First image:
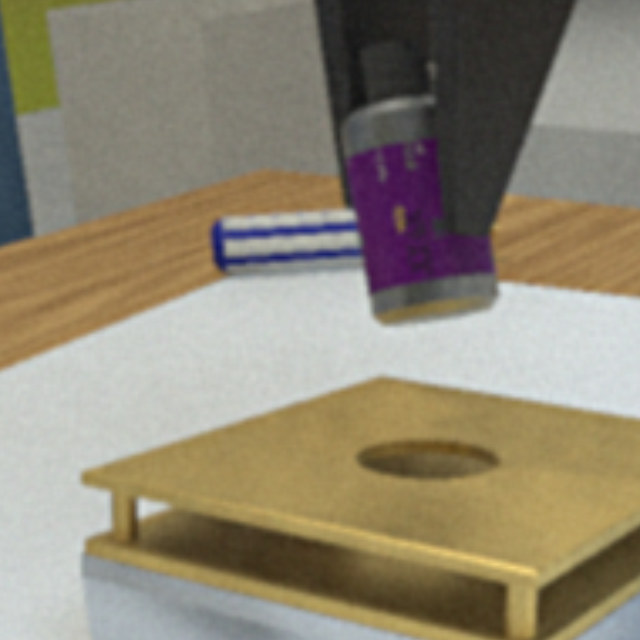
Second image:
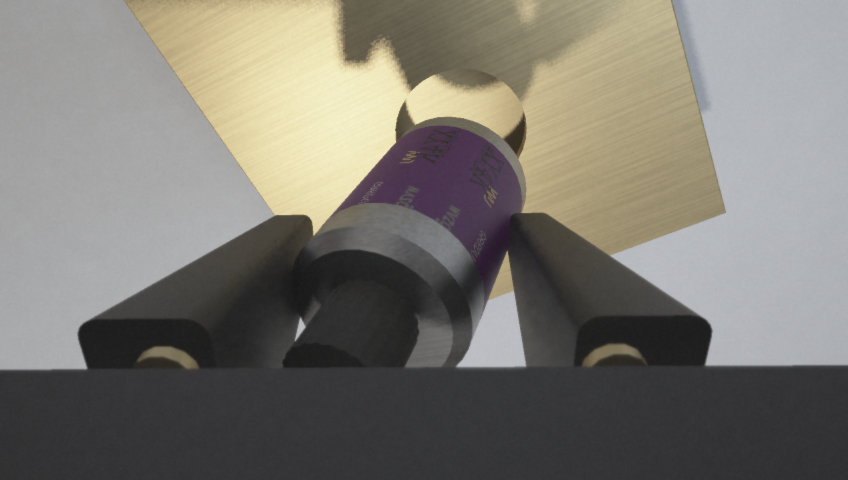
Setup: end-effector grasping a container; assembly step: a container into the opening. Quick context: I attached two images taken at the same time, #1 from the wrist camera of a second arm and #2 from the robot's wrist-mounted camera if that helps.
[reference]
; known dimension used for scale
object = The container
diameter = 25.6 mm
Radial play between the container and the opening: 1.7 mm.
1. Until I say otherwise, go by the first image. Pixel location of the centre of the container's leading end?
(437, 317)
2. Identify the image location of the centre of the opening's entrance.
(428, 458)
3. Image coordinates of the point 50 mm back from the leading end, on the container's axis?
(395, 61)
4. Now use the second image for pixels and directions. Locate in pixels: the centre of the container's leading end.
(457, 179)
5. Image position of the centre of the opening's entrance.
(460, 133)
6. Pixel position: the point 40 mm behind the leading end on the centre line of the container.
(373, 317)
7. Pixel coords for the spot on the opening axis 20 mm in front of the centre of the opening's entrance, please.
(465, 174)
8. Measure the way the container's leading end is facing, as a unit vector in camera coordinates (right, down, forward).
[0.31, -0.52, 0.79]
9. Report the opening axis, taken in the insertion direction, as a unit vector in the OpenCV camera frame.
[0.01, -0.53, 0.85]
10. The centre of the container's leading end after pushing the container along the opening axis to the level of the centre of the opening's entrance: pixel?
(452, 122)
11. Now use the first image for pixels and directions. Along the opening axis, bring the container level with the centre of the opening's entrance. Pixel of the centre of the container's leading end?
(434, 454)
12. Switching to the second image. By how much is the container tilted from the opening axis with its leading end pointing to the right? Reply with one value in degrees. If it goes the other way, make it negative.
18
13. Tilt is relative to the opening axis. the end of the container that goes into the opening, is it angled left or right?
right
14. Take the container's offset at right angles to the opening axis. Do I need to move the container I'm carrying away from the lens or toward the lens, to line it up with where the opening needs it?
I need to move it away from the lens.
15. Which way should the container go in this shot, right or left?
It should go right.
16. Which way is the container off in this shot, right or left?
It's off to the left.
